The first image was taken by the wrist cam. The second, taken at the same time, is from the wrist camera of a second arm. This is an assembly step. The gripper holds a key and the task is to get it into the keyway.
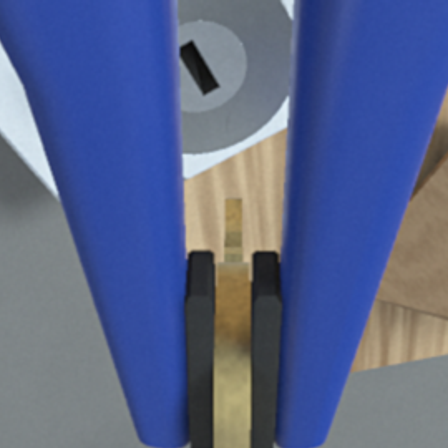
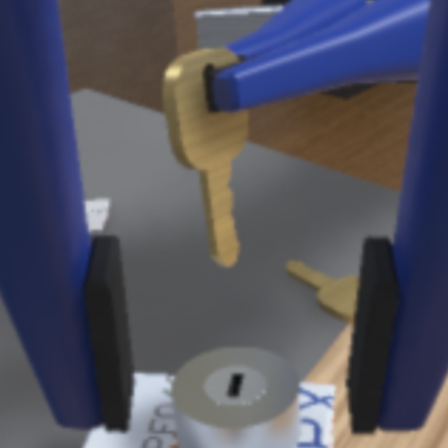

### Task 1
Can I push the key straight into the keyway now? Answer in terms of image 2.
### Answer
No. Swing the key's back end 4° right and 11° toward the camera, pivoting on its tip. Twist it 27° counterclockwise, as seen from its back end. Then push it straight in.
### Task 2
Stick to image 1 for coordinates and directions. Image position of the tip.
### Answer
[233, 207]
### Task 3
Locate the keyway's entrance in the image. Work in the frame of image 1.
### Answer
[198, 68]
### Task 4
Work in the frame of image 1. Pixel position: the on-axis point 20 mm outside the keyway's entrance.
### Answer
[220, 155]
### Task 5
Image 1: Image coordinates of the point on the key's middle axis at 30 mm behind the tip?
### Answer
[232, 386]
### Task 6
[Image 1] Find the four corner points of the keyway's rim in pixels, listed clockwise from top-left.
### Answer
[174, 49], [192, 38], [220, 86], [203, 96]
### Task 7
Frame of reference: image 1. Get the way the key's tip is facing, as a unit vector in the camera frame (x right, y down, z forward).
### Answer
[0.01, -0.71, 0.71]
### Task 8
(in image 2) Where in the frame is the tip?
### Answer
[228, 264]
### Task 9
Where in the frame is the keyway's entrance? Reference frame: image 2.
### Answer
[235, 385]
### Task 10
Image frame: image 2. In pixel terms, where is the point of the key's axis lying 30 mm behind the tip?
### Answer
[207, 107]
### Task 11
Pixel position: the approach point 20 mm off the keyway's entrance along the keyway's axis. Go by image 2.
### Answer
[230, 308]
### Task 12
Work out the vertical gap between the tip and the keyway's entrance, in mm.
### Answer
30.2 mm
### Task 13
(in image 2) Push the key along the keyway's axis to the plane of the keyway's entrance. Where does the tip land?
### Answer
[236, 384]
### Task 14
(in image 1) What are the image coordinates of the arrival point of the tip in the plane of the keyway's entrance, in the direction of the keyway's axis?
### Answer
[198, 67]
